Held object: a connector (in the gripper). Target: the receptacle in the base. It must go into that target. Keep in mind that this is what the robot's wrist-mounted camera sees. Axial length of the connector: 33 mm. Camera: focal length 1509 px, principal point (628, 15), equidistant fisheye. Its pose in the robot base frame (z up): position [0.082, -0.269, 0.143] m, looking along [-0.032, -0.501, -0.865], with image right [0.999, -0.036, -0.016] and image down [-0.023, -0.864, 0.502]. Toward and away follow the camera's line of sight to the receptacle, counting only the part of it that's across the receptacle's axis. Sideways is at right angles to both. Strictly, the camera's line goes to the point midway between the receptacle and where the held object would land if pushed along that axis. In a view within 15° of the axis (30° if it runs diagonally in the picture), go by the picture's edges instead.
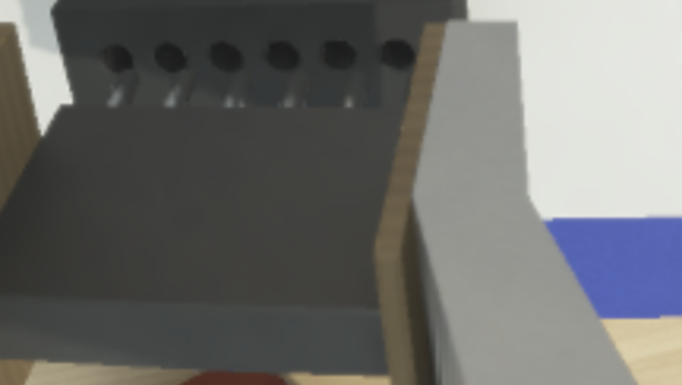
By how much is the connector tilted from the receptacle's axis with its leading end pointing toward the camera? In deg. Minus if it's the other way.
-1
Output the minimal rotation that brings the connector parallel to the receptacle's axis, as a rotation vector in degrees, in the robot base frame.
[1, -1, 0]
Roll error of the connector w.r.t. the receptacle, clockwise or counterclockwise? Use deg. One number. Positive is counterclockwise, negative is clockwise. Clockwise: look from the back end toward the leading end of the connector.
-2
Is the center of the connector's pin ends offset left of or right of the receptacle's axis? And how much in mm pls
Right, 2.1 mm
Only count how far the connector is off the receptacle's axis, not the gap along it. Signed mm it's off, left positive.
-2.1 mm
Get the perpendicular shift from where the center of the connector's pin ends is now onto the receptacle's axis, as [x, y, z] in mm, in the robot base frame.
[-2.0, 0.7, 0.0]
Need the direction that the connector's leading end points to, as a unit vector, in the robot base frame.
[-0.02, -0.01, -1.00]
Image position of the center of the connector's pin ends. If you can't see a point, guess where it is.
(270, 80)
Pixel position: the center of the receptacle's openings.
(252, 58)
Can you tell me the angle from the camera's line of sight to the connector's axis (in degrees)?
34°
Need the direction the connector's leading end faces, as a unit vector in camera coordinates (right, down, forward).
[0.00, -0.49, 0.87]
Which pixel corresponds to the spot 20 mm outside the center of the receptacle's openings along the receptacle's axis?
(194, 198)
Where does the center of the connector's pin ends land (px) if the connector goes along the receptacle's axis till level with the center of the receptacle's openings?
(276, 65)
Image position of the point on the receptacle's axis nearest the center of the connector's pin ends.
(246, 73)
